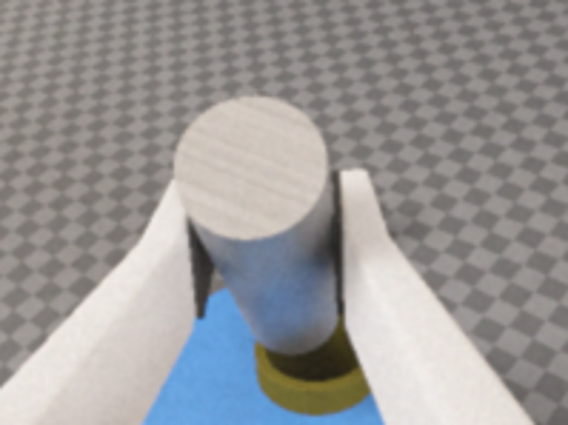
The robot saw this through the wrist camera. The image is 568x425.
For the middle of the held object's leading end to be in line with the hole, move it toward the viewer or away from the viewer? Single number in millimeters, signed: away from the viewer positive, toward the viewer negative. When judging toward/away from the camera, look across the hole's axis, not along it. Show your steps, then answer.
Tip at (291, 307), hole at (316, 345)
Gap along the axis ≈ 8.6 mm
Pushed straight in, it lands at (293, 332)
Its miss has a component of 13.6 px away from the viewer
Scale that way ≈ 2.61 px/mm
Offset = 13.6 / 2.61 = 5.2 mm
Answer: -5.2

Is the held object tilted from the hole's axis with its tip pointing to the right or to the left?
Right

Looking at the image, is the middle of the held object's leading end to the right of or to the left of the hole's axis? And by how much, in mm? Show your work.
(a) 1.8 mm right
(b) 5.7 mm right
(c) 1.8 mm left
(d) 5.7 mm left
Tip at (291, 307), hole at (316, 345)
Gap along the axis ≈ 8.6 mm
Pushed straight in, it lands at (293, 332)
Its miss has a component of 21.8 px to the left
Scale that way ≈ 3.85 px/mm
Offset = 21.8 / 3.85 = 5.7 mm
Answer: d

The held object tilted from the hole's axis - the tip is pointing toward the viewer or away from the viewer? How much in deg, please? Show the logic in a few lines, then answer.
If it were straight, the held object would be seen about 50° from end-on
It's seen about 14° from end-on
Its tail end leans 50 - 14 = 36° toward the viewer, so its tip points away from the viewer
Answer: 36° away

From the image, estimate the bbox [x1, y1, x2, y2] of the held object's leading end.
[244, 261, 339, 354]

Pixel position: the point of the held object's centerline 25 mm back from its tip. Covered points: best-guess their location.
(284, 281)

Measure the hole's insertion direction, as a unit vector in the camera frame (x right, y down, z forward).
[0.06, 0.82, 0.56]

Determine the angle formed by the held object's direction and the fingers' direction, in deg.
45

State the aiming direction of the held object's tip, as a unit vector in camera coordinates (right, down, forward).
[0.09, 0.34, 0.94]

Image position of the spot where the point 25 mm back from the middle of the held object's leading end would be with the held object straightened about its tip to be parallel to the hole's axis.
(287, 228)

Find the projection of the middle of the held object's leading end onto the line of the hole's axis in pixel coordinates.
(314, 319)
